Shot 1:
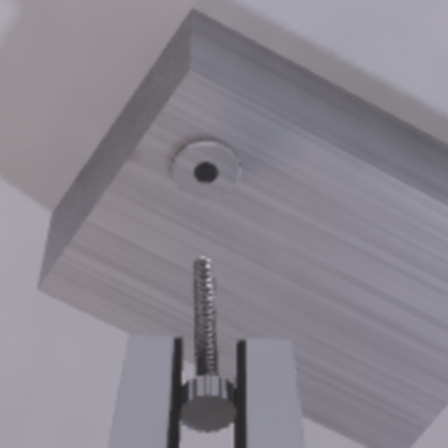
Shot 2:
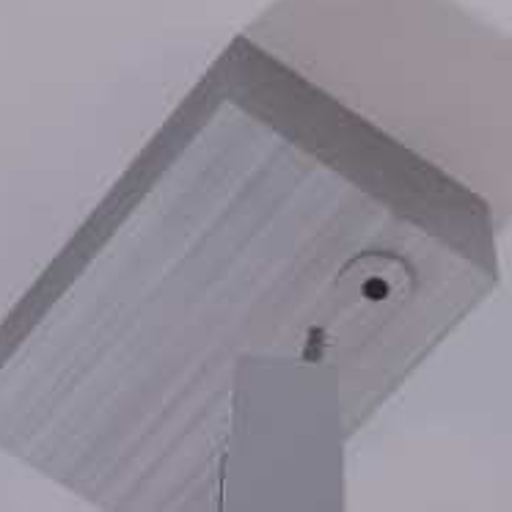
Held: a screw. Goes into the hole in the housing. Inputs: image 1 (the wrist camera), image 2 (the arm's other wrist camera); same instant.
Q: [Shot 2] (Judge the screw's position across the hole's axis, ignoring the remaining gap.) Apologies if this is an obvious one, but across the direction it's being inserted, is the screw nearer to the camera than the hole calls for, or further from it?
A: nearer

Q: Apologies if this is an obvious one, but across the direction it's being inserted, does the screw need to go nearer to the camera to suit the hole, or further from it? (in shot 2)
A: further

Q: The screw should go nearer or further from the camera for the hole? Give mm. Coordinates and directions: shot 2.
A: Further, 0.9 mm.

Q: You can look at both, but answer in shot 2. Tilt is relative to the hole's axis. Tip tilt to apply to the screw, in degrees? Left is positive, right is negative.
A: +8°

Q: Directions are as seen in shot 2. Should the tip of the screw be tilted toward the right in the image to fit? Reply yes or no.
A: no

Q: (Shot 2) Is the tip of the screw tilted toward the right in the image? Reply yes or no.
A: yes

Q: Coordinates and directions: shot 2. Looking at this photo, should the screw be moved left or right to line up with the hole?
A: It should be moved right.

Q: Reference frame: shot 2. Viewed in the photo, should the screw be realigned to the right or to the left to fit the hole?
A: Right
